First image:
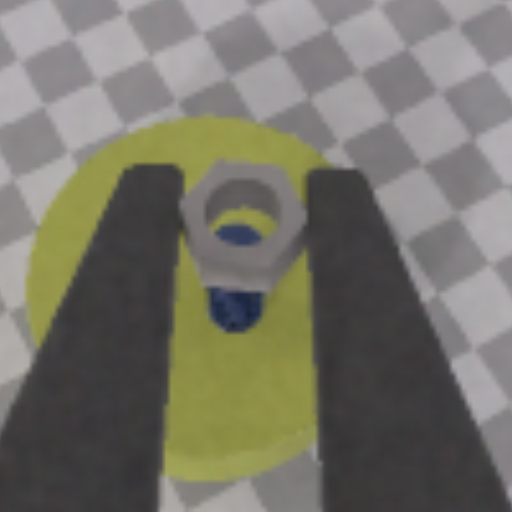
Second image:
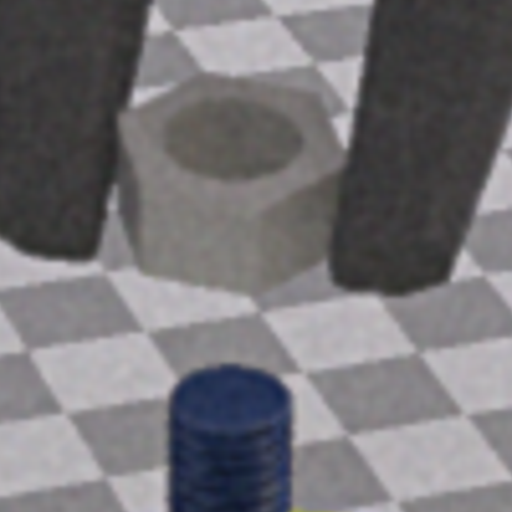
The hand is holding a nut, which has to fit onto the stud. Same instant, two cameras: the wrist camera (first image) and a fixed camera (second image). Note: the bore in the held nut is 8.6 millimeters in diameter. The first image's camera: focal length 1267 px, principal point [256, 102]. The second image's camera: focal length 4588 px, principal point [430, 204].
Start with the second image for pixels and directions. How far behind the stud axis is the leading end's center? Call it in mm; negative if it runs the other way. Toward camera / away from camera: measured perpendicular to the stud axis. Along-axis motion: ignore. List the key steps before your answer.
The second image: leading end at [229, 229], stud at [231, 394]
The first image: leading end at [243, 240], stud at [236, 250]
Let g be the gap along the axis, d the offset away from the second image's camera, and s the offset to the right in the second image
s ≈ -0.4 mm
In the second image it looks 10.1 mm out along the axis: 0.85 g + 0.52 d = 10.1
In the first image it looks 1.2 mm out along the axis: 0.36 g - 0.92 d - 0.15 s = 1.2
Solving: g = 10.2 mm, d = 2.8 mm
=> +2.8

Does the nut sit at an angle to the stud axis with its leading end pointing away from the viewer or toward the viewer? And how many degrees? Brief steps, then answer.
Leading end at [229, 229]
10 mm back along its center line: [233, 95]
If it were straight, that would be at [233, 85]
The difference has a component of 9.5 px toward the viewer
At about 7.76 px/mm, that's 9.5 / 7.76 = 1.2 mm
Its upper end leans asin(1.2 / 10) = 7° that way, so its leading end points away from the viewer
=> Away, 7 degrees
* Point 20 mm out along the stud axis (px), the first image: [237, 184]
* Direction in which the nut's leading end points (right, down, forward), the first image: [0.00, 0.57, 0.82]
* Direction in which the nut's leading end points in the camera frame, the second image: [-0.05, 0.81, 0.59]
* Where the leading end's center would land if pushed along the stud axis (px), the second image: [225, 371]
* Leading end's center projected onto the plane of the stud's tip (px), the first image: [243, 271]
